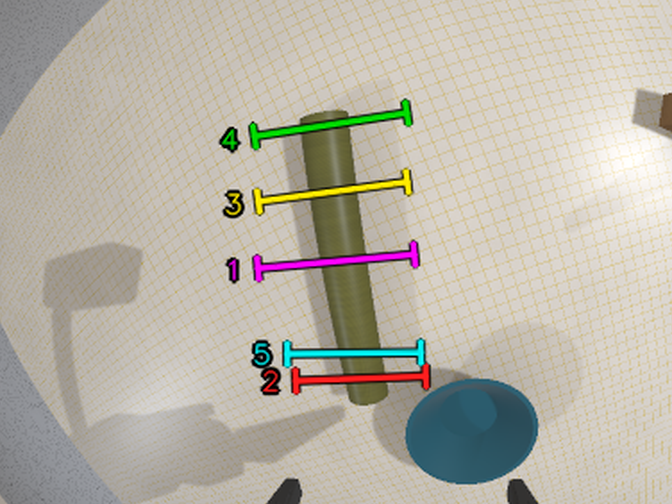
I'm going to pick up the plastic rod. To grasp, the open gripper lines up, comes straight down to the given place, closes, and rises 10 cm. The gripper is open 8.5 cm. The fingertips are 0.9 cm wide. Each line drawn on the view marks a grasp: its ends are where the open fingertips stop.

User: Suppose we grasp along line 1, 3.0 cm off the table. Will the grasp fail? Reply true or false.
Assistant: true
